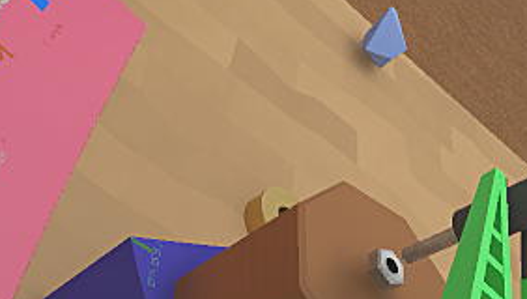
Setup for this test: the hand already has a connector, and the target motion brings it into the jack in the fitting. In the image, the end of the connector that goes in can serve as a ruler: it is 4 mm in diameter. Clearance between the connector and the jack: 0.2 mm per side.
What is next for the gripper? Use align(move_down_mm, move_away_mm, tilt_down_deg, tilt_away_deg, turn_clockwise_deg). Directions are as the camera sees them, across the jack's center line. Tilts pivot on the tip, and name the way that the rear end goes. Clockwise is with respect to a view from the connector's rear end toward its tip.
align(0.4, -0.6, -5, 6, 0)
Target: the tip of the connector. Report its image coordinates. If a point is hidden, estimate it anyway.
[405, 256]
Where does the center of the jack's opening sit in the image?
[392, 265]
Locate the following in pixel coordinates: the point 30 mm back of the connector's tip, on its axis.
[509, 211]
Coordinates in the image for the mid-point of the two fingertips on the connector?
[513, 197]
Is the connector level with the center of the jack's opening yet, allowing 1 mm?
no
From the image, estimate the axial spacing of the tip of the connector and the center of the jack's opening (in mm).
4 mm
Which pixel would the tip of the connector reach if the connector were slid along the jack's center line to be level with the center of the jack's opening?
[392, 263]
